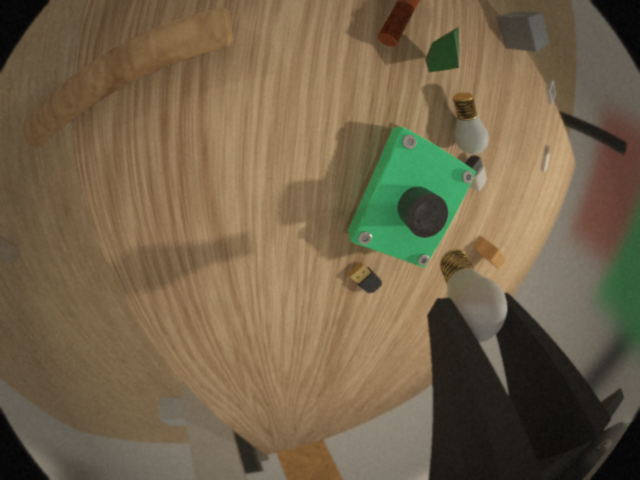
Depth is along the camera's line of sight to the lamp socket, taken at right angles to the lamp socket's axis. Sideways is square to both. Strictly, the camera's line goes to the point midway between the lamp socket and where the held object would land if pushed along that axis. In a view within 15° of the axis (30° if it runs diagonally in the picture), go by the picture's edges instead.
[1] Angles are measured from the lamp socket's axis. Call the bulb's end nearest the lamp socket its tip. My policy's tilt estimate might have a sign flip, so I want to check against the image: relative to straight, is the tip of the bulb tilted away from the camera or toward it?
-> The tip is tilted away from the camera.
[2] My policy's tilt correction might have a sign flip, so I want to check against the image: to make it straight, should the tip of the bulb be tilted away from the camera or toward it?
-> The tip should be tilted toward the camera.
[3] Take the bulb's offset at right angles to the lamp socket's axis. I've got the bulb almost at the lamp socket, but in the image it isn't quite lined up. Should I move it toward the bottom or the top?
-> top
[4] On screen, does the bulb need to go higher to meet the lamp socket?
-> Yes
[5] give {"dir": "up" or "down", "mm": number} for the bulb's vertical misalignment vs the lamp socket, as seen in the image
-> {"dir": "down", "mm": 6.6}
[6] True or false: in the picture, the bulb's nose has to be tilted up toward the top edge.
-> False
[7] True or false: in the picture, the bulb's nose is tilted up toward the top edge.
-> True
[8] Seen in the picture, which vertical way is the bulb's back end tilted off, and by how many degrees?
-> Down, 10°
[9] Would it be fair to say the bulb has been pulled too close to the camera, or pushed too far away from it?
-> pushed
